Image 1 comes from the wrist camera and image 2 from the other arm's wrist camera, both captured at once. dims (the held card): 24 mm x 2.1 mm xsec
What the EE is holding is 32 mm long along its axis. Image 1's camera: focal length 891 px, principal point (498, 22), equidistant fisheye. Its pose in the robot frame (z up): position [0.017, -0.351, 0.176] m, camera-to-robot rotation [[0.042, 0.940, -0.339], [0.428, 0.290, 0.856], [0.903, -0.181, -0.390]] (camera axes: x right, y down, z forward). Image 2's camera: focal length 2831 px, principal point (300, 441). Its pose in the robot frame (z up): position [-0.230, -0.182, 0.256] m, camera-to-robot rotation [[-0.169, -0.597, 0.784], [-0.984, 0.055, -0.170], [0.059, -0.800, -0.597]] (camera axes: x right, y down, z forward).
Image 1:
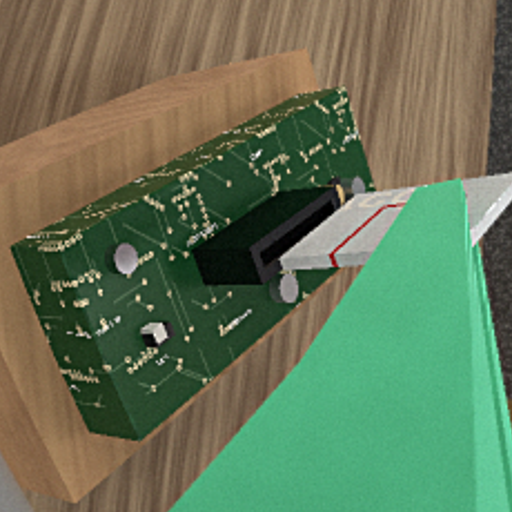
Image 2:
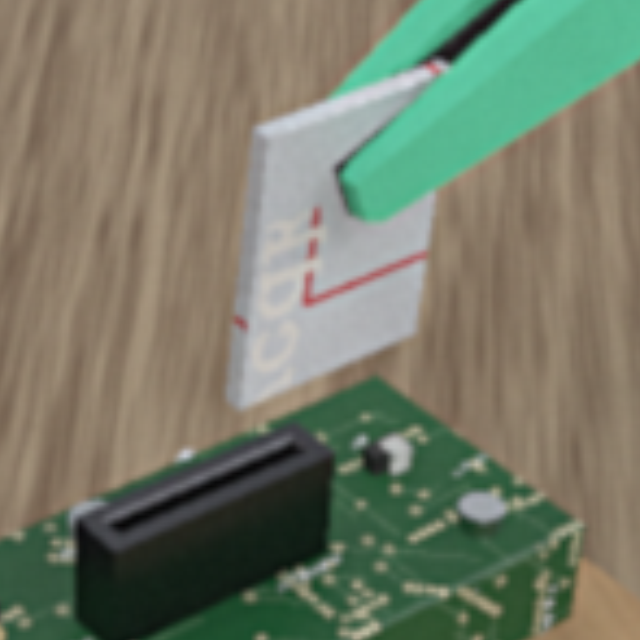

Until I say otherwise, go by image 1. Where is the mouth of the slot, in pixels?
(301, 231)
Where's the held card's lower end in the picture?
(321, 230)
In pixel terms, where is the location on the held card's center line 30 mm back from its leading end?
(484, 212)
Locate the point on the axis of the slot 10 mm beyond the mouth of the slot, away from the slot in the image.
(346, 228)
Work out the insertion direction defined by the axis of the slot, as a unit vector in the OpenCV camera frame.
[-0.90, 0.18, 0.39]
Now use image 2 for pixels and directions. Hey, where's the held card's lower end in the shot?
(322, 367)
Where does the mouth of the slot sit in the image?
(208, 483)
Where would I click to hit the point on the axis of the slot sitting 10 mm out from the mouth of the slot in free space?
(212, 406)
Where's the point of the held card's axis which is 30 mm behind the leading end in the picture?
(353, 115)
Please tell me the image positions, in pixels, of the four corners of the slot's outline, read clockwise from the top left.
(105, 519), (291, 437), (306, 449), (120, 532)
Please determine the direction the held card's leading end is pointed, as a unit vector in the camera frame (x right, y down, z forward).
[-0.10, 0.79, 0.60]
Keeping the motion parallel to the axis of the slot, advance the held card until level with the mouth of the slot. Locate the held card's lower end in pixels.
(314, 468)
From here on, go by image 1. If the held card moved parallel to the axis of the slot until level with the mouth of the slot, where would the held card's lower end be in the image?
(260, 234)
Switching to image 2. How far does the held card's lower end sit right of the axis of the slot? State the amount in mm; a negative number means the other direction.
+11
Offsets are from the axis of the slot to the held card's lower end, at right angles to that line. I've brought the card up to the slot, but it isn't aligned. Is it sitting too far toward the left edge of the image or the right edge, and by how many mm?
The right edge, 11 mm
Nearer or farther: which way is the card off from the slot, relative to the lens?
Farther
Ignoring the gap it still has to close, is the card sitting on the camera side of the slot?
No
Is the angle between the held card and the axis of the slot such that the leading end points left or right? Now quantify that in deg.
Left, 2°
